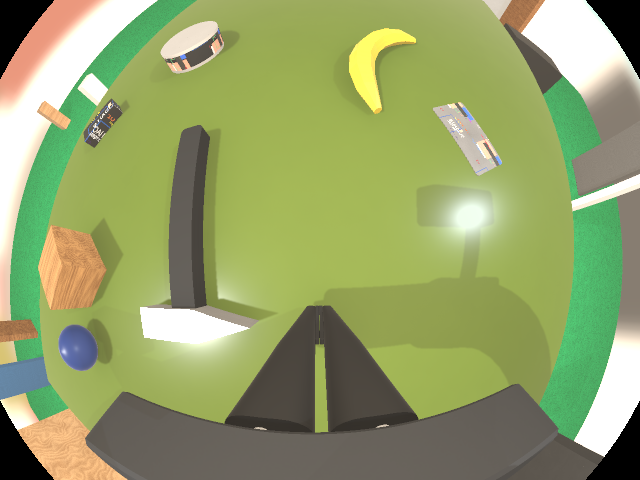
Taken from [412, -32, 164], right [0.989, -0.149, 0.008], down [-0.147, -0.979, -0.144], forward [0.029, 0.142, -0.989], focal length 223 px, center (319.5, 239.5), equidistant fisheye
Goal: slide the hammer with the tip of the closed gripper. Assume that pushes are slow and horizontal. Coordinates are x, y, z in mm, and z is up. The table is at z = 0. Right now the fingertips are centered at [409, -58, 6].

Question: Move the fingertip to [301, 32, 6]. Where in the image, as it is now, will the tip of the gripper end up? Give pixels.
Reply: [177, 211]

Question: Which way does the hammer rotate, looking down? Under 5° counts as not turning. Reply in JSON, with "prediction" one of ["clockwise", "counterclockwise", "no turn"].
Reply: {"prediction": "counterclockwise"}

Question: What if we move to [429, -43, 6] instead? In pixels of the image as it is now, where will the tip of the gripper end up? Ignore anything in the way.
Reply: [343, 284]
